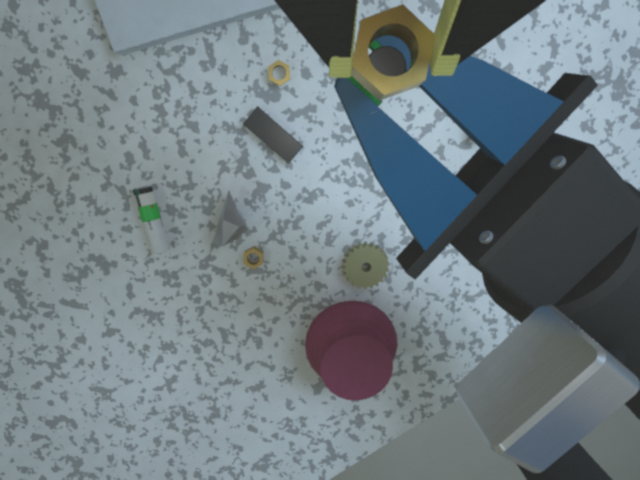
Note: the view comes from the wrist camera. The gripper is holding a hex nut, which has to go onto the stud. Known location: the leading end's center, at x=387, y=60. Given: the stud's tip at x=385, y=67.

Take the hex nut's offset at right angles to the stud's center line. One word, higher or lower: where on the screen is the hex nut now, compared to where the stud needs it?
higher

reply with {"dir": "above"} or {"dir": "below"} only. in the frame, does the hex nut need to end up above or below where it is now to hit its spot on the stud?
{"dir": "below"}

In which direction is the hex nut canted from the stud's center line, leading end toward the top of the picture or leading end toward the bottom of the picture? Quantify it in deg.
7° down
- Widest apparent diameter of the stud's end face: 44 px
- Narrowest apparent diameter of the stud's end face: 40 px
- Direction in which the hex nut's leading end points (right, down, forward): [0.01, -0.16, 0.99]
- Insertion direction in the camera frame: [0.00, -0.28, 0.96]
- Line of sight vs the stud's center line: 9°
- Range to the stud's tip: 13.3 cm
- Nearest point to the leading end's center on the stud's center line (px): x=386, y=67
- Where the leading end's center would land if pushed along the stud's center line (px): x=386, y=60
